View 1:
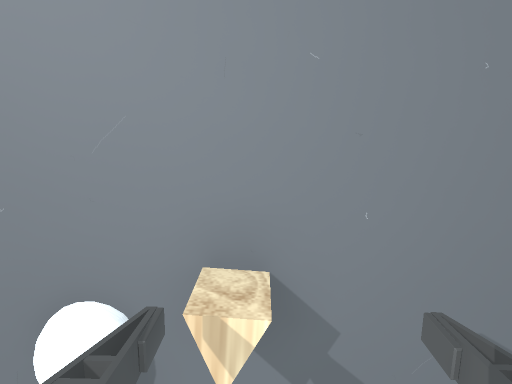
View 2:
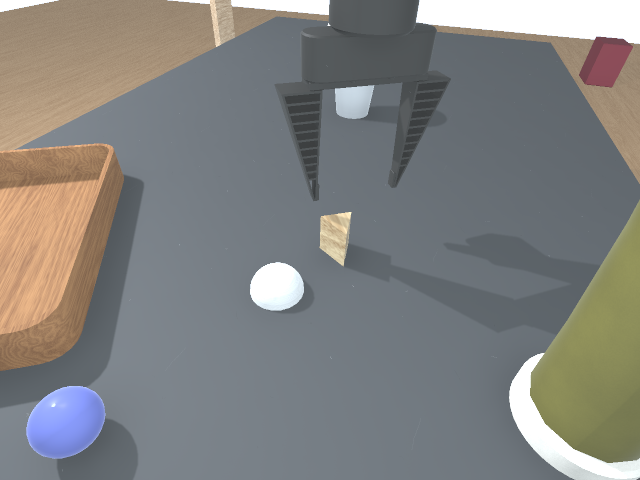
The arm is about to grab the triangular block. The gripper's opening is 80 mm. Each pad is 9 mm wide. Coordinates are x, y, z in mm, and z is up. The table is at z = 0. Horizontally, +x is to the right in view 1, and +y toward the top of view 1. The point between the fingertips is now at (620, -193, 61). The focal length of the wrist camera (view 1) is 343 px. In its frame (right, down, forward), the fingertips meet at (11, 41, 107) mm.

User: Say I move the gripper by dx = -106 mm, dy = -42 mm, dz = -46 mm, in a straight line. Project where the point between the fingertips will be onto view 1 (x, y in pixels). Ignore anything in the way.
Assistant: (58, 346)

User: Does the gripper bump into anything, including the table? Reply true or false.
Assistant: true
